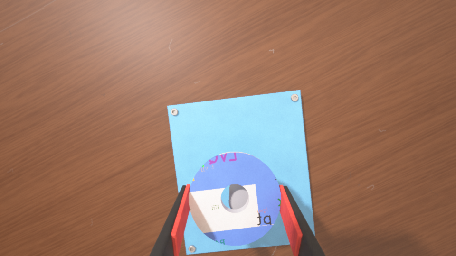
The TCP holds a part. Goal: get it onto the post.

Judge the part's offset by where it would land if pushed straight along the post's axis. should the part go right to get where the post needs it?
yes

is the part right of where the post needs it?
no

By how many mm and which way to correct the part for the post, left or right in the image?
3.5 mm right

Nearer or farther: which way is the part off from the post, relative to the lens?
Nearer

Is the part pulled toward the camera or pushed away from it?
pulled

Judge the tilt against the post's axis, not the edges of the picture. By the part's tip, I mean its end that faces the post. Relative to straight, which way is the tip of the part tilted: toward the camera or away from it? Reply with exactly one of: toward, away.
away

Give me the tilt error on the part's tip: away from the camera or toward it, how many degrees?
Away from the camera, 5°
